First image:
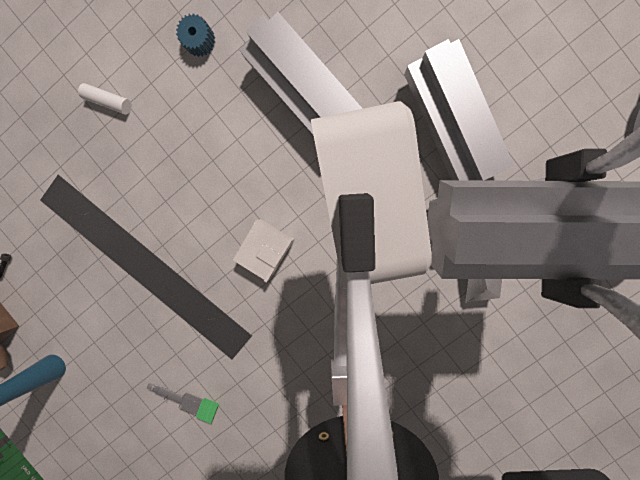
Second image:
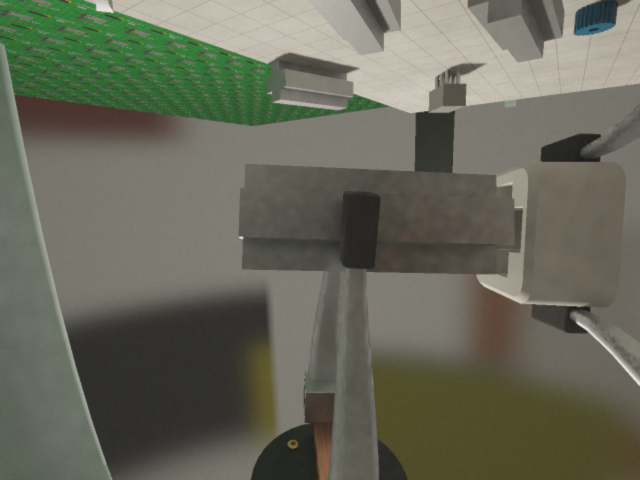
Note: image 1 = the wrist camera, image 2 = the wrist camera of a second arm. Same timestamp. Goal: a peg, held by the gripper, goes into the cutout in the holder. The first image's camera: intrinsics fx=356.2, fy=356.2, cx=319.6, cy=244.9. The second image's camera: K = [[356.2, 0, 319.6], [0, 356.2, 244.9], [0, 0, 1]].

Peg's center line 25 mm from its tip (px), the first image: [508, 229]
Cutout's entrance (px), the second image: [501, 229]
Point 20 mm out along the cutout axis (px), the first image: [462, 186]
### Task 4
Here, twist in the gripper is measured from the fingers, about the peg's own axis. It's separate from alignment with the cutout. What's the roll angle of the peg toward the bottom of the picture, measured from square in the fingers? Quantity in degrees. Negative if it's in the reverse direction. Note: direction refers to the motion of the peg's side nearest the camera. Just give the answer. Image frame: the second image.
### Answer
-16
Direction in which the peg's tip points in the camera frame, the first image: [-1.00, 0.00, 0.00]
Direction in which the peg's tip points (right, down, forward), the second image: [1.00, 0.03, 0.09]
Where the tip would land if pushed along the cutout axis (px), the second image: [517, 227]
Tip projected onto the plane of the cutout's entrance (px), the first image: [411, 234]
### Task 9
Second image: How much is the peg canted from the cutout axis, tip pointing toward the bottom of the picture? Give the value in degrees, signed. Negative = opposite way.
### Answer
0
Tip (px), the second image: [484, 226]
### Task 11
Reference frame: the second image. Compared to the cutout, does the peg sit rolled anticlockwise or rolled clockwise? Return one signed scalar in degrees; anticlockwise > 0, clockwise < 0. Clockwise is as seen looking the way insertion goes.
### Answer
5
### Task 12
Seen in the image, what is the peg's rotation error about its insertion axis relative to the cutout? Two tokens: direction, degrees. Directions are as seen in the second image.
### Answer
anticlockwise 5
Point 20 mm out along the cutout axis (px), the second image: [448, 228]
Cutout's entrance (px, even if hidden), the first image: [406, 197]
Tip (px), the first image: [440, 229]
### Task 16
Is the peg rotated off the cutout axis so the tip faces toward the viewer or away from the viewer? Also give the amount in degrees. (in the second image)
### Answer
11 deg away
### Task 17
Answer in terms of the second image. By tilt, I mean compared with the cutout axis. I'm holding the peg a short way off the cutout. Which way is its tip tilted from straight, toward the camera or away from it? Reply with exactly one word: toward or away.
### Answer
away
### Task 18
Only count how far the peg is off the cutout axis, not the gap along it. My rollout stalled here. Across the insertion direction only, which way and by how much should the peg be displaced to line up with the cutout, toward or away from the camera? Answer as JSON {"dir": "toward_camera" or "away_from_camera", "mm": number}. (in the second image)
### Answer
{"dir": "away_from_camera", "mm": 14.0}
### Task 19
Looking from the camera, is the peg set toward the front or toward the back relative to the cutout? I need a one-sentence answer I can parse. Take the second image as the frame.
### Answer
It is set toward the front.
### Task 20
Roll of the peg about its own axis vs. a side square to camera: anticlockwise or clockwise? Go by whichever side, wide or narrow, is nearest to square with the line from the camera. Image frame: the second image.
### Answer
Anticlockwise
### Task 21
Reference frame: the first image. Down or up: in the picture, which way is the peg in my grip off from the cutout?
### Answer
down
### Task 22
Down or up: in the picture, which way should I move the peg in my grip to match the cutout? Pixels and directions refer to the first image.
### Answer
up
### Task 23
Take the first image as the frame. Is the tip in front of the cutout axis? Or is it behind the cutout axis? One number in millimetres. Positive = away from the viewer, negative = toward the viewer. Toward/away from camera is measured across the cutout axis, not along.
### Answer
3.6
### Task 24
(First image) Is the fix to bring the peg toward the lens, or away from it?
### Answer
Toward the lens, 3.6 mm.
